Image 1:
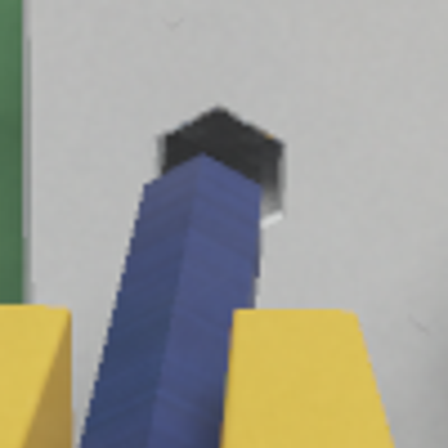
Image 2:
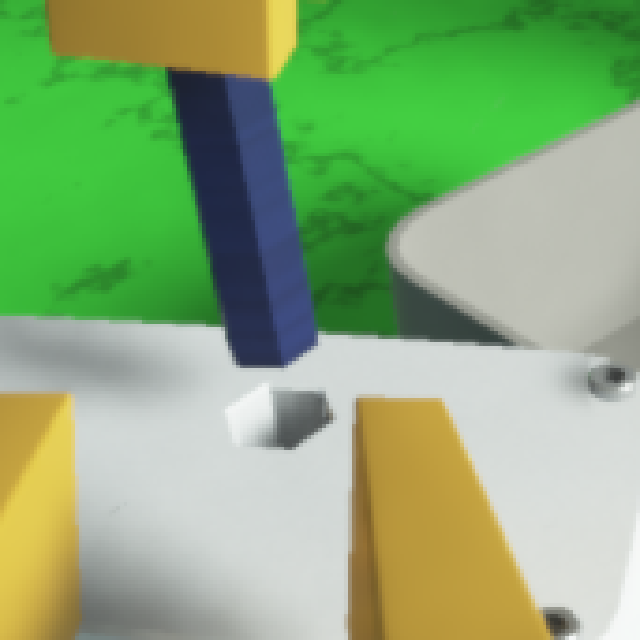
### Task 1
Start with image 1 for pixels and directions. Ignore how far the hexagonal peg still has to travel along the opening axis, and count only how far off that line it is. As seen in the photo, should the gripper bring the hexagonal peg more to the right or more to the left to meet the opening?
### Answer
It should bring it more to the right.
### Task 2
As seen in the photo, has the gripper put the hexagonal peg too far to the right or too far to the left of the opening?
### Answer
It has put it too far to the left.
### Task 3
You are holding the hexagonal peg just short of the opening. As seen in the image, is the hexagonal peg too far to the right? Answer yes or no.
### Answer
No
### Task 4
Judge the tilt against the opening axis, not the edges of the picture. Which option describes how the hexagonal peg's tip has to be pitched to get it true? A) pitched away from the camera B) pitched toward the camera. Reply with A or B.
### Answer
A
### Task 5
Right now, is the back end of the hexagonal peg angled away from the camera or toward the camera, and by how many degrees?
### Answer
Away from the camera, 1.8 degrees
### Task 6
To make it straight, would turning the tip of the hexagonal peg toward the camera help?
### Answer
No
